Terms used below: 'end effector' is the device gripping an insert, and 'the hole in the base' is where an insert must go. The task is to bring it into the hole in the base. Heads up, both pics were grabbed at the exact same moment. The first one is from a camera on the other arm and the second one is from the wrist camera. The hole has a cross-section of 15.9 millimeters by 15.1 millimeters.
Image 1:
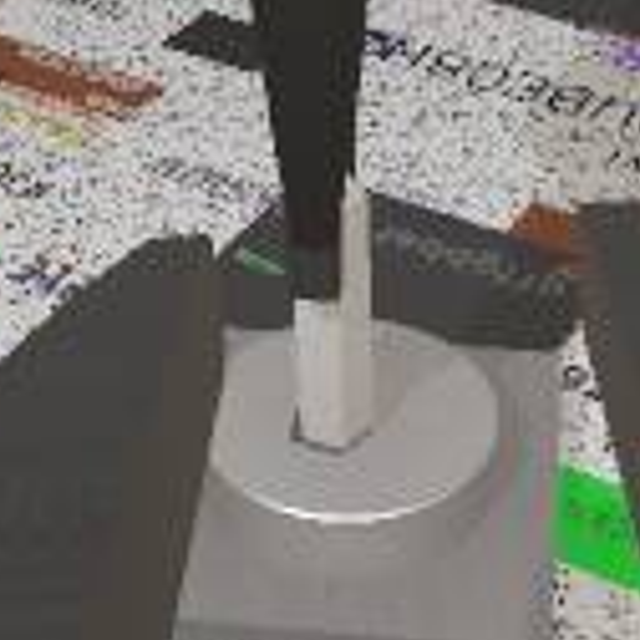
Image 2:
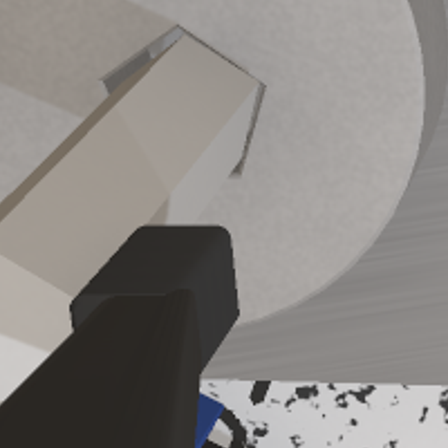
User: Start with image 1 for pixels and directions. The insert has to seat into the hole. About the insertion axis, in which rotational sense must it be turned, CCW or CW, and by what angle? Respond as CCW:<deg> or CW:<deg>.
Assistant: CW:2.2

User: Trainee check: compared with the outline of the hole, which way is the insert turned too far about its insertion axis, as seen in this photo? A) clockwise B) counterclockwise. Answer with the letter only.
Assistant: B

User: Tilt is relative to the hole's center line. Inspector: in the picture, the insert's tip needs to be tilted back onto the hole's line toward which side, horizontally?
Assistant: Left

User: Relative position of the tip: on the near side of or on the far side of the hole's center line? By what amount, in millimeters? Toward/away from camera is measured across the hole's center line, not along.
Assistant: 1.7 mm to the near side
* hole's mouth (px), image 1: [330, 424]
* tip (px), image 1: [335, 423]
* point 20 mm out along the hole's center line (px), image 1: [329, 341]
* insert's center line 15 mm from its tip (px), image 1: [332, 360]
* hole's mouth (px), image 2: [183, 109]
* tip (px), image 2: [193, 103]
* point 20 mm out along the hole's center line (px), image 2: [118, 176]
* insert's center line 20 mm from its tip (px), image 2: [130, 176]
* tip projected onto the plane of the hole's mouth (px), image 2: [198, 98]
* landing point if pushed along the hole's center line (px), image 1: [335, 430]
